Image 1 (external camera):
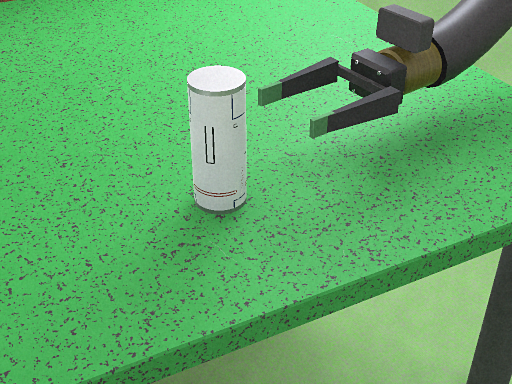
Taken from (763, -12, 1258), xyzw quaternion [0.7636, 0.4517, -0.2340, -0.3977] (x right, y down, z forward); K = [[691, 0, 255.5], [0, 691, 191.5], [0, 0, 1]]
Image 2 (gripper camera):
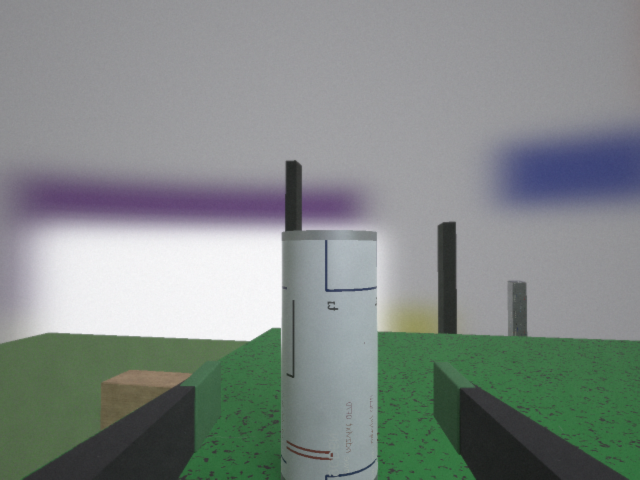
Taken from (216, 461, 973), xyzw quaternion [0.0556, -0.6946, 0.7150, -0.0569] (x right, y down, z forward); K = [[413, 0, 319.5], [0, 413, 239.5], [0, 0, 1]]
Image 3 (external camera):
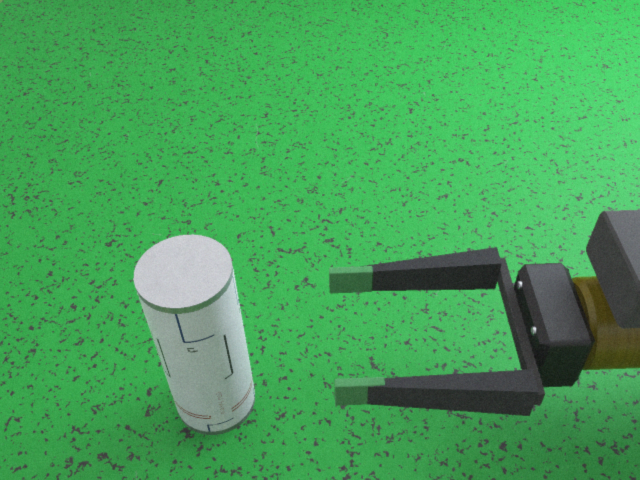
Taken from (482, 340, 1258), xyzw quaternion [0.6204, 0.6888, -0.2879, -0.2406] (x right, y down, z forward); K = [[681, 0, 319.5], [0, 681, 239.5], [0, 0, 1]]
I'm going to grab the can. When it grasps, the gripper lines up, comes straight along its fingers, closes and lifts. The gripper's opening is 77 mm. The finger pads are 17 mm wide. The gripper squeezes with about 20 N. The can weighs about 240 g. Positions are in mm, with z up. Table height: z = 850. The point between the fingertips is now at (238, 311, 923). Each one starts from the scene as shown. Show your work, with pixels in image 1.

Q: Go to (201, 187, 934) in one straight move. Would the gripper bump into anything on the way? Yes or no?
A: Path of the gripper's tip: (284, 112) to (154, 116)
Height above the table: 73 mm to 84 mm
After 64 mm, a finger hits the can at (245, 121).
Answer: Yes

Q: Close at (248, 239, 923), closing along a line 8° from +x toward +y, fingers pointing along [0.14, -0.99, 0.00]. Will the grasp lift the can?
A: Open fingertips: (202, 118) and (249, 151)
Their height above the table: 73 mm
Way in: clear.
The fingers overlap it by 20 mm from their tips.
Width at the pads: 50 mm
Once gripped, the pads press on it about 15° from head-on.
Weight: about 240 g
Center of mass: (218, 142)
The pads can hold that.
Answer: Yes

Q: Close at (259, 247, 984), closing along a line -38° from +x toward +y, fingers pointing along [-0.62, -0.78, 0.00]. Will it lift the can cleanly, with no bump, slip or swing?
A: Open fingertips: (228, 98) and (244, 61)
Their height above the table: 134 mm
Way in: clear.
The fingers overlap it by 8 mm from their tips.
They meet a corner or a slope.
That's too steep for friction to hold.
Answer: No.
